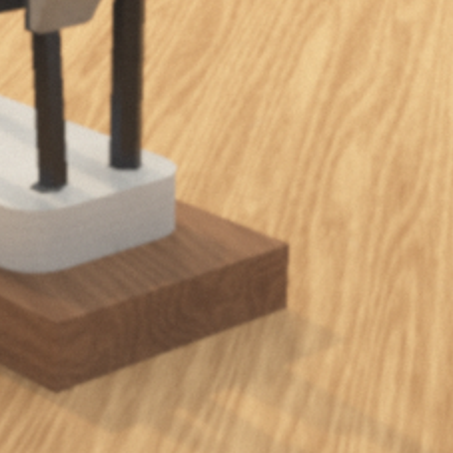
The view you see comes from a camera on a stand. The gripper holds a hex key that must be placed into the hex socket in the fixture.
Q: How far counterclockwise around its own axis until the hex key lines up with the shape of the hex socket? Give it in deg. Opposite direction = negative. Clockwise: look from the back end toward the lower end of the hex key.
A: -20
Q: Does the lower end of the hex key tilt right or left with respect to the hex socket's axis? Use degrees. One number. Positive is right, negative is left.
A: 4
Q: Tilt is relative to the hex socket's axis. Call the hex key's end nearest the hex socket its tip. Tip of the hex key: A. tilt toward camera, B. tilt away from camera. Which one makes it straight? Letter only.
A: B
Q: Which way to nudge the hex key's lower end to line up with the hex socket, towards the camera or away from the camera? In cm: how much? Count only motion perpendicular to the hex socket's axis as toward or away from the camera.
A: 0.12 cm towards
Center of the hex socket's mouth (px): (47, 187)
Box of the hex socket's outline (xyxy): [29, 181, 65, 193]
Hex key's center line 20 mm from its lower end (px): (49, 100)
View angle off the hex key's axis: 74 deg
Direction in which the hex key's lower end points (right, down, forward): [0.04, 0.98, 0.19]
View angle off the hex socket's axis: 70 deg
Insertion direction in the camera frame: [-0.02, 0.97, 0.25]
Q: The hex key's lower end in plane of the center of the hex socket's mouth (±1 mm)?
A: Yes
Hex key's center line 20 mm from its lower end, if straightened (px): (54, 102)
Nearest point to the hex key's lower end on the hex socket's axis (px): (47, 185)
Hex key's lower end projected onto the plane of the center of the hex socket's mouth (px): (53, 185)
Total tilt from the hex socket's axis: 5 deg
